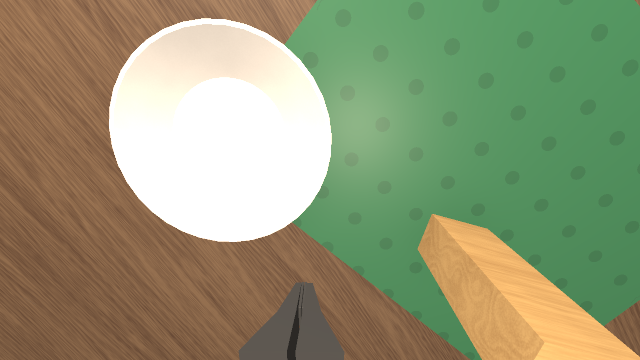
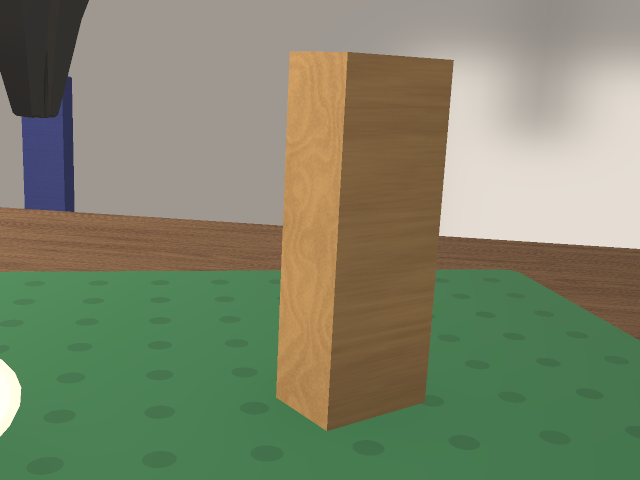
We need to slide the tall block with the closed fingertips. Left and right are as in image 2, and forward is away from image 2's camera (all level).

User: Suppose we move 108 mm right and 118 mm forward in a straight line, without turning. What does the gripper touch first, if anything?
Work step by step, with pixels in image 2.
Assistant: Path of the gripper's tip: (35, 116) to (401, 114)
Height above the table: 106 mm to 106 mm
After 84 mm, a finger hits the tall block at (305, 51).
Answer: The tall block
